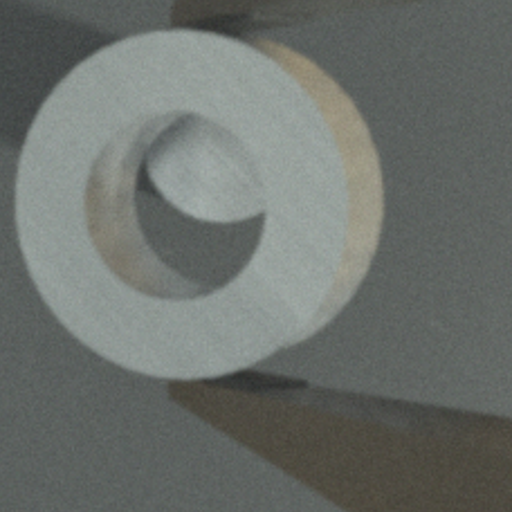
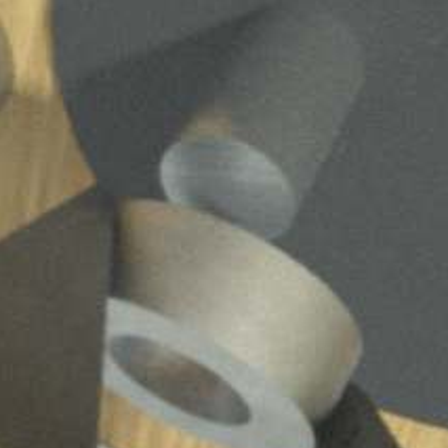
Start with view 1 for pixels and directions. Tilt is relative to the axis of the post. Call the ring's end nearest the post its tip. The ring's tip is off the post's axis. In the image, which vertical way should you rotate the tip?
Down
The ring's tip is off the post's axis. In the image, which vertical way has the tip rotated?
Up
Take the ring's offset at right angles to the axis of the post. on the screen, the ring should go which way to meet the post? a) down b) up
b
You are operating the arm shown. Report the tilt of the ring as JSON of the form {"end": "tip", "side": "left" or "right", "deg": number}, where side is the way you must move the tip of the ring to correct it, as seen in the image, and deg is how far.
{"end": "tip", "side": "left", "deg": 16.9}
